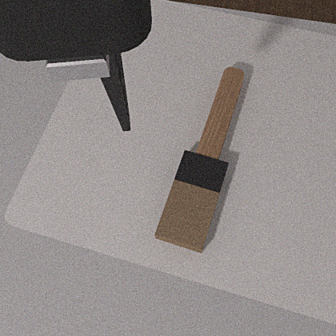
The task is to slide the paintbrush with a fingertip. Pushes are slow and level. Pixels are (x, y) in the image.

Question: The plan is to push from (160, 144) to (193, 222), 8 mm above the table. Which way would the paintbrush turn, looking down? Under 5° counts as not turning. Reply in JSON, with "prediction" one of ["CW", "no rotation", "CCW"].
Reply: {"prediction": "CCW"}
